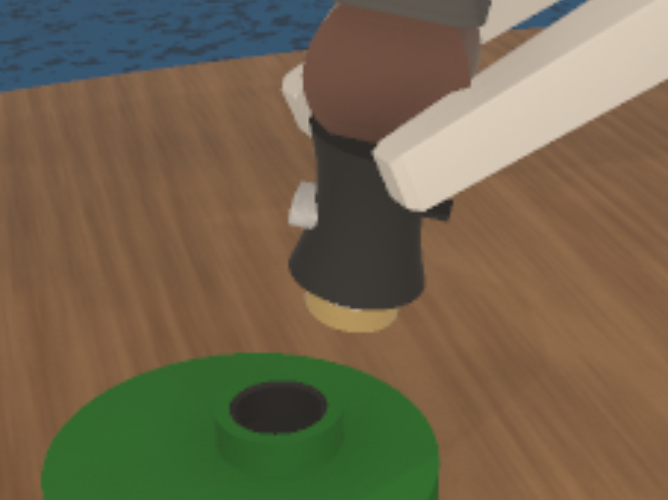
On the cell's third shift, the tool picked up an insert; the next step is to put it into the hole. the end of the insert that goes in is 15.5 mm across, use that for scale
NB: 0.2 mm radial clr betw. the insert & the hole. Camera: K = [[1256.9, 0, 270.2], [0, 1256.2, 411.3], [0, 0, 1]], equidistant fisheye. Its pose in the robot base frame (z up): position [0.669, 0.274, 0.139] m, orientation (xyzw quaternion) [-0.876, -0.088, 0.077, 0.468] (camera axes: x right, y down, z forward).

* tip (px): (350, 307)
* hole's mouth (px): (278, 406)
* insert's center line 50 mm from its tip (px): (401, 22)
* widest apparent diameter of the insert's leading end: 89 px
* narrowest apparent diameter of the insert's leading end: 48 px
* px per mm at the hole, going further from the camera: 3.1
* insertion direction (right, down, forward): [0.05, 0.83, 0.55]
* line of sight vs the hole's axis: 57 deg
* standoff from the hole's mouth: 22 mm
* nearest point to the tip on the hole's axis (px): (271, 295)
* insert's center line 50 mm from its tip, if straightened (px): (342, 11)
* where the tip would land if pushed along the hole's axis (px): (352, 419)
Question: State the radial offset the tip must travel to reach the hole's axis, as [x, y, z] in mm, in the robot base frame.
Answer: [-13.8, 2.1, 0.0]
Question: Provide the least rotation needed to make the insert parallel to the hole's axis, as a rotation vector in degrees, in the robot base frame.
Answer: [-2, -10, 0]
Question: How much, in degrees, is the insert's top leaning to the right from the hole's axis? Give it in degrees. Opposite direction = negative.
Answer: 10
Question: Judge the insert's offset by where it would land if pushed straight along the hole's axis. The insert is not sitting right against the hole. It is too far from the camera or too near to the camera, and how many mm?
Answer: Too near to the camera, by 5 mm.
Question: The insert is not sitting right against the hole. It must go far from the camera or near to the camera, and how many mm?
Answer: Far from the camera, by 5 mm.
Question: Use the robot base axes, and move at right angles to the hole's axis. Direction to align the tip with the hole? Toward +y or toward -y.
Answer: +y
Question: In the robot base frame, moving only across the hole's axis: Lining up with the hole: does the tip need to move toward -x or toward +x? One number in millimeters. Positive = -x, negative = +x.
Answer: 14
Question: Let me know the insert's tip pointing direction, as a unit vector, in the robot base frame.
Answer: [-0.18, 0.04, -0.98]
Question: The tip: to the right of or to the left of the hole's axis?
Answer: right
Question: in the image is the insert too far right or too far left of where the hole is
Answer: too far right
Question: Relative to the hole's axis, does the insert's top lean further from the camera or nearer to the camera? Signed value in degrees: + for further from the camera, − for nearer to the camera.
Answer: -5
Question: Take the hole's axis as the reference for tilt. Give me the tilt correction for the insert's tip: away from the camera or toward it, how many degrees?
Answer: Toward the camera, 5°
